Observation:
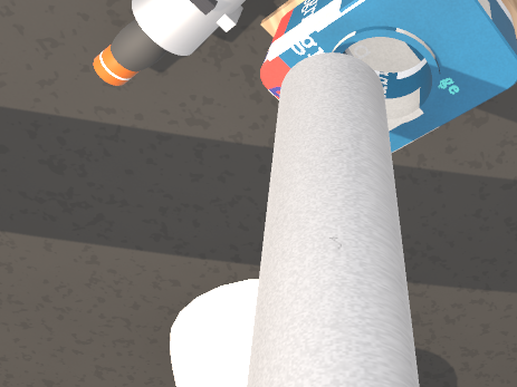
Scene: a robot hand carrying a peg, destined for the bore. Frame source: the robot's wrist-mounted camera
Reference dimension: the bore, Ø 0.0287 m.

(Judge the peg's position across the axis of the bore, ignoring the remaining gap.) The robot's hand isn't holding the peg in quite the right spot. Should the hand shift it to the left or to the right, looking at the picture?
It should shift it to the right.
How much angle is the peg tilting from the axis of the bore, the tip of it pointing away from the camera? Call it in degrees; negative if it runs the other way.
+2
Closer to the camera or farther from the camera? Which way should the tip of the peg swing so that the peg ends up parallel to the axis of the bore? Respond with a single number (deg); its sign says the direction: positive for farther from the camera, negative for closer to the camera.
-2
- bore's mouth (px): (383, 80)
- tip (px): (332, 97)
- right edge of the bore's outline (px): (431, 89)
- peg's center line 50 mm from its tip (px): (333, 227)
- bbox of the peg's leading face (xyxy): [280, 52, 384, 137]
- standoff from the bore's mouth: 11.7 mm
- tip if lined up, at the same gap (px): (380, 103)
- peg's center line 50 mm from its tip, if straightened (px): (302, 230)
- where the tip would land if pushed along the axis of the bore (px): (338, 74)
